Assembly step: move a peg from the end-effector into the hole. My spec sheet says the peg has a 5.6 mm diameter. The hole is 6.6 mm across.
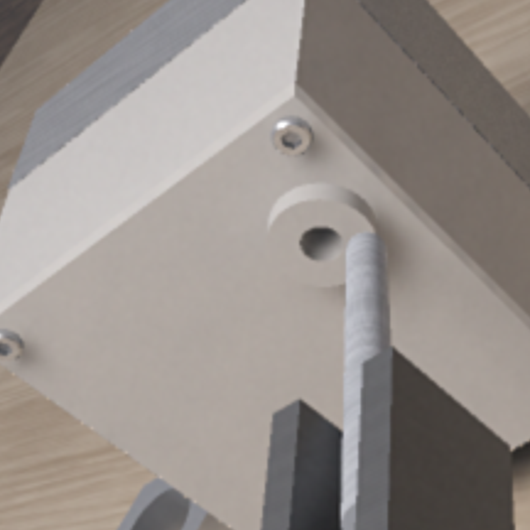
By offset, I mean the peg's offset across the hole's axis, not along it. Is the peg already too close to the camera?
Yes
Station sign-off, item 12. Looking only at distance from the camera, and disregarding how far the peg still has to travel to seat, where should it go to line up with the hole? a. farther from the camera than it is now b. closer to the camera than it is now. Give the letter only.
a
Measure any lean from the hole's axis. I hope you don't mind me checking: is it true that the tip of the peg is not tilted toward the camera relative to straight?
Yes
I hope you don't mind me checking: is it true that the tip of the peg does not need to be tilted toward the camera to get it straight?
No
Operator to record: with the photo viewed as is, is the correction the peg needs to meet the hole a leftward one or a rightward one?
Leftward
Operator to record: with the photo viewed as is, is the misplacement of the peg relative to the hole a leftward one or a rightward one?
Rightward
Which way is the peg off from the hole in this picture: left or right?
right
